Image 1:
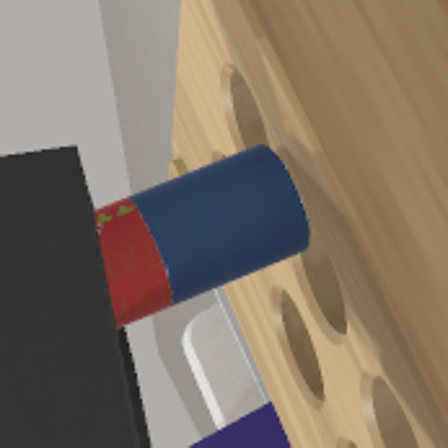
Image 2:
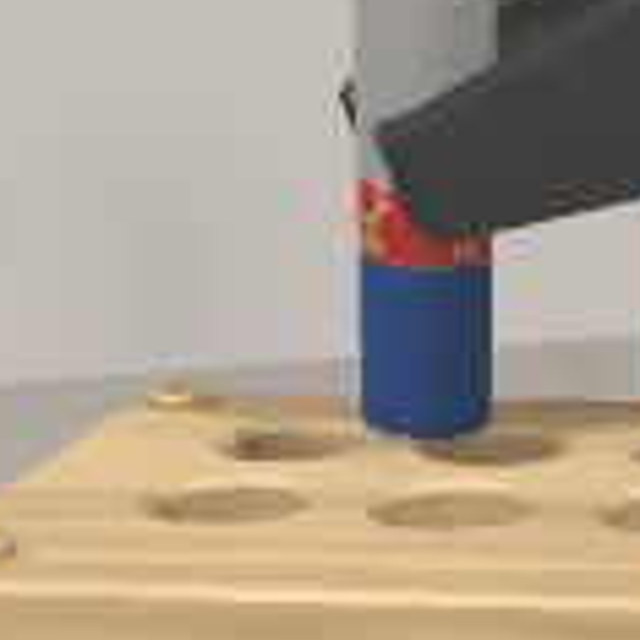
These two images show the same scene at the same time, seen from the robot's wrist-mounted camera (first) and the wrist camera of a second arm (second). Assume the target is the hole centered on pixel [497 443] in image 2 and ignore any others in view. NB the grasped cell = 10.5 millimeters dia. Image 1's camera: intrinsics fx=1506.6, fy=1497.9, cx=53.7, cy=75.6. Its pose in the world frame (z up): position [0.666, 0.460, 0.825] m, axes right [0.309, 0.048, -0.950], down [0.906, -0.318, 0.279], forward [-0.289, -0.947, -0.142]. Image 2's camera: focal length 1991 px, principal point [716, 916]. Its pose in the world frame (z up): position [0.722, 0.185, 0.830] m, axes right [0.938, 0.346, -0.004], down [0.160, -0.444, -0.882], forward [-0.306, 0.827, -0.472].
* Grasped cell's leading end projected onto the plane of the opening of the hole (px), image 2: [427, 429]
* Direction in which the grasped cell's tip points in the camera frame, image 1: [0.92, -0.36, 0.15]
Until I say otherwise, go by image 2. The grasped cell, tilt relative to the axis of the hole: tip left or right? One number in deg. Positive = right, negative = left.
-3.8
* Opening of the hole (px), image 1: [315, 276]
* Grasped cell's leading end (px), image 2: [426, 422]
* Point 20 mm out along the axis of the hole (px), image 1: [106, 342]
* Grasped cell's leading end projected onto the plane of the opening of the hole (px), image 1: [291, 194]
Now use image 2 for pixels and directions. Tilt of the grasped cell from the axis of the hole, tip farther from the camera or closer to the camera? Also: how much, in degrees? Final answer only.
Farther, 2.9 degrees
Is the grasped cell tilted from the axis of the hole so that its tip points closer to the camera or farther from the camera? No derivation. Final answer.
Farther
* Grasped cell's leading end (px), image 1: [285, 195]
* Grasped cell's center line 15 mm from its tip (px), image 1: [133, 257]
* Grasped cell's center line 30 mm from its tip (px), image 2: [424, 25]
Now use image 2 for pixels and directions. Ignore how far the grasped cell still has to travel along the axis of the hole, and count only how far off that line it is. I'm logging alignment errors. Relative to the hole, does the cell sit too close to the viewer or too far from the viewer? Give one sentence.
It sits too far from the viewer.
